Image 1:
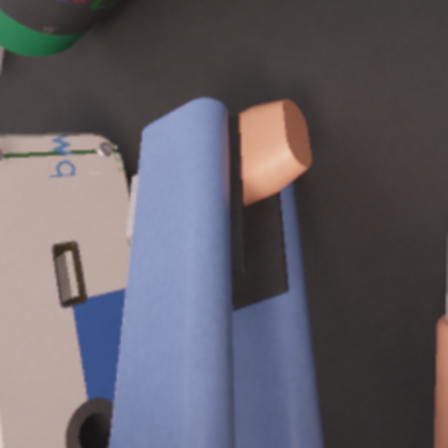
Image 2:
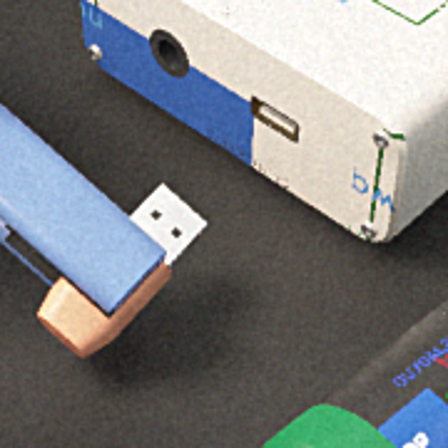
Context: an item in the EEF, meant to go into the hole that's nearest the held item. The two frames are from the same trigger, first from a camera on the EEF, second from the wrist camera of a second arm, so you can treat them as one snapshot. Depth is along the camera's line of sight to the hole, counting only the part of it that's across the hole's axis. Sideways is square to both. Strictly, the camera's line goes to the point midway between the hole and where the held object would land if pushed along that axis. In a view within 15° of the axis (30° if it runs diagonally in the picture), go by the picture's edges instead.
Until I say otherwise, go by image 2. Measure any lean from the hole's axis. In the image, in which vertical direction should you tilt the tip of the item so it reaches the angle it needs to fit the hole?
Down
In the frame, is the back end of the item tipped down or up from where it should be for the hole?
down
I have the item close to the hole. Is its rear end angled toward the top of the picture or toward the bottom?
Bottom
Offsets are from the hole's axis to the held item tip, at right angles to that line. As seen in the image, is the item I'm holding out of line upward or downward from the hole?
downward
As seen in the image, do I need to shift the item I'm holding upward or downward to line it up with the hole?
upward
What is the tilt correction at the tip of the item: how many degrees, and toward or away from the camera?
13° away from the camera
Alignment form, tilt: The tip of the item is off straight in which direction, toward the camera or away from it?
The tip is off straight by 13° toward the camera.
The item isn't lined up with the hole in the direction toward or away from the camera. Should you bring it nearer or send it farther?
Farther
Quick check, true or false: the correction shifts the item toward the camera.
False
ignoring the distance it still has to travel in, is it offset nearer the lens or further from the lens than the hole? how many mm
nearer the lens, 2.5 mm
